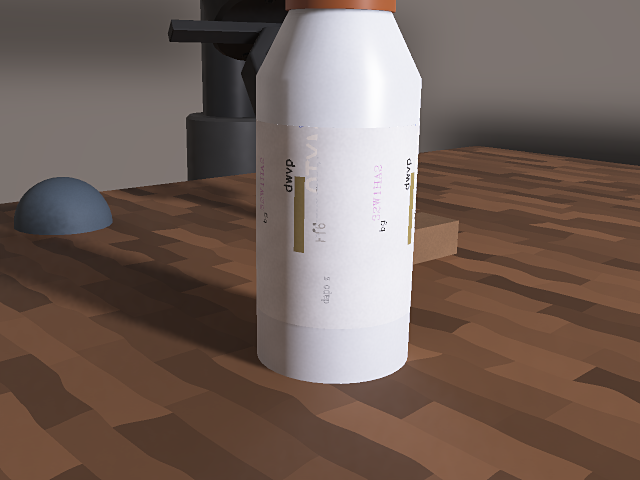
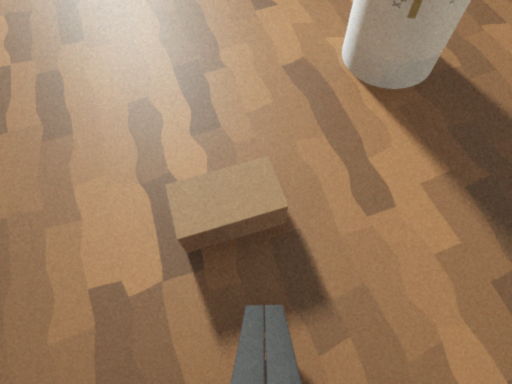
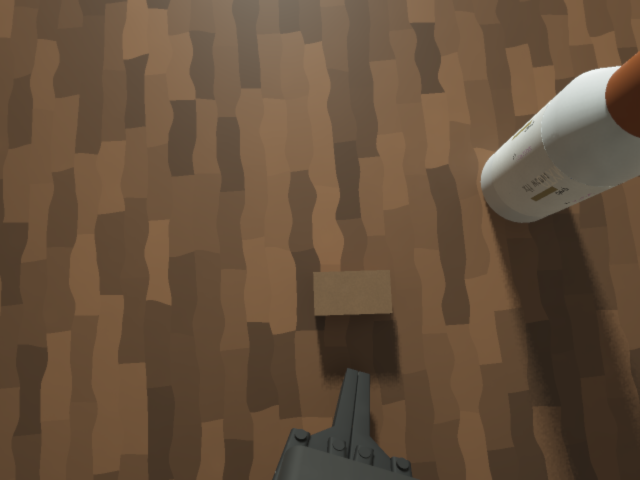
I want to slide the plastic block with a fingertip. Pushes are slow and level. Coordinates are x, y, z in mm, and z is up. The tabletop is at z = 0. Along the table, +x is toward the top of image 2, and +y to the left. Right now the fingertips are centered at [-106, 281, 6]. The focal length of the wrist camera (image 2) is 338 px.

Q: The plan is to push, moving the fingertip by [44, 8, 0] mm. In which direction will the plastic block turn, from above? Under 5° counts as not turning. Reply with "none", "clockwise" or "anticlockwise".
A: anticlockwise
